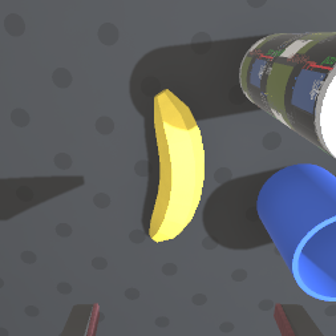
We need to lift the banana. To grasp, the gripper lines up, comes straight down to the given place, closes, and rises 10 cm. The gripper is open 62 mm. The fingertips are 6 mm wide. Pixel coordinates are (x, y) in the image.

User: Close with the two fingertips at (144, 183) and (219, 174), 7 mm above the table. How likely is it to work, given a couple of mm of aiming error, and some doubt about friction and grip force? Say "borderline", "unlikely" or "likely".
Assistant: likely
